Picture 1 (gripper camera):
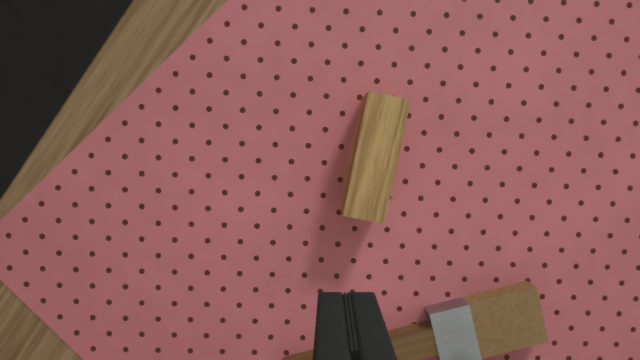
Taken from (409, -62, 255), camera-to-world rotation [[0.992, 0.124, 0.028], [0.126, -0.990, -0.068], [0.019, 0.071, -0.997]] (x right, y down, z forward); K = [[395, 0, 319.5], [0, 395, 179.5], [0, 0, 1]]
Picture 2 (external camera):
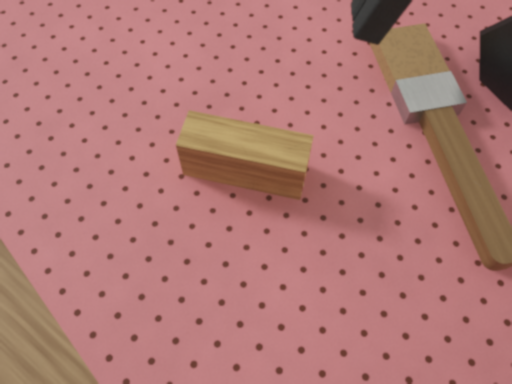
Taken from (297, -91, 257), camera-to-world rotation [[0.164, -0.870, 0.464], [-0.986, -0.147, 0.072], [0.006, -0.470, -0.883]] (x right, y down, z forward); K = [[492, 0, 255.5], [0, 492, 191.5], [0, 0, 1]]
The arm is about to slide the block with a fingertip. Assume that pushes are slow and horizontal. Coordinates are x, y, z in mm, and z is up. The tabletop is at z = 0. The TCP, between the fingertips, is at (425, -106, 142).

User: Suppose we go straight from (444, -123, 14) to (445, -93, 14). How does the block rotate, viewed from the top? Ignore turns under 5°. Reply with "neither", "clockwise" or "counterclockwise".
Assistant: neither
